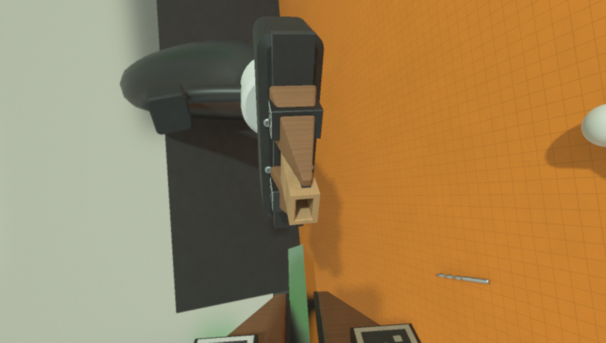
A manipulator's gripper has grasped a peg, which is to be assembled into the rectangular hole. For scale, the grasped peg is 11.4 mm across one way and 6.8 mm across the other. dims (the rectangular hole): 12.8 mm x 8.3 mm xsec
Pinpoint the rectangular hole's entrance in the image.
[304, 210]

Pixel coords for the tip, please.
[300, 254]

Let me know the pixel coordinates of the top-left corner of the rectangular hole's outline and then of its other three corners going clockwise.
[296, 200], [313, 199], [312, 218], [295, 220]

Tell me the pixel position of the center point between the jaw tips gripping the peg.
[301, 296]

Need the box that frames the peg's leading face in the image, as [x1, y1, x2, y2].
[288, 244, 313, 263]

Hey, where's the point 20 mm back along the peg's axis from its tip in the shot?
[303, 297]

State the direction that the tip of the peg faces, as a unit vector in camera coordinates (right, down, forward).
[-0.05, -0.60, 0.80]

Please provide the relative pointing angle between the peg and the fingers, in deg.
22

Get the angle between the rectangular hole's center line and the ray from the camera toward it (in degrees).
45

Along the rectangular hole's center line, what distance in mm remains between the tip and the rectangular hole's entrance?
19.5 mm

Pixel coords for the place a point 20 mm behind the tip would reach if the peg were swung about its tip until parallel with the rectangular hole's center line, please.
[309, 296]

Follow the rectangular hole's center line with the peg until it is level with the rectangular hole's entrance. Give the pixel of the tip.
[294, 221]

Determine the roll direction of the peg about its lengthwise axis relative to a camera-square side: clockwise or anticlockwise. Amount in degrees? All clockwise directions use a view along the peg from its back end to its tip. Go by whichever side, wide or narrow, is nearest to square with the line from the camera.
22° anticlockwise

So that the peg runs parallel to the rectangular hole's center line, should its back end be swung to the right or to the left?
Right

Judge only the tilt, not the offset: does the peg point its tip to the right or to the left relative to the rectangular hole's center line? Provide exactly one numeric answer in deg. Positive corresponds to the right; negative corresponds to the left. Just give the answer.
7

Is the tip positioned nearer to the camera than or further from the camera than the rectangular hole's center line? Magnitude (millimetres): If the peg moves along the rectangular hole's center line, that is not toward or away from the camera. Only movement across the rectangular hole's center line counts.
6.2 mm further

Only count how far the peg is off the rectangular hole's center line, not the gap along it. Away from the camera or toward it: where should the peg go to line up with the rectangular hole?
Toward it

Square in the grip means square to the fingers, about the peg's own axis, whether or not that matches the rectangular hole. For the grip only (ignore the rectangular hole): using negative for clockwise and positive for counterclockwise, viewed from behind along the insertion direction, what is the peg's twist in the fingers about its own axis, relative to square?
22°

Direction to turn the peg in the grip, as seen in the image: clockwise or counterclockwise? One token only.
clockwise

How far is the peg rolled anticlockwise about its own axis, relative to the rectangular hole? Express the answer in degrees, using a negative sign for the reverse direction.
27

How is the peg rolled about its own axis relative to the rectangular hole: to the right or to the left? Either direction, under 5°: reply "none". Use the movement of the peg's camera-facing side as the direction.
Left
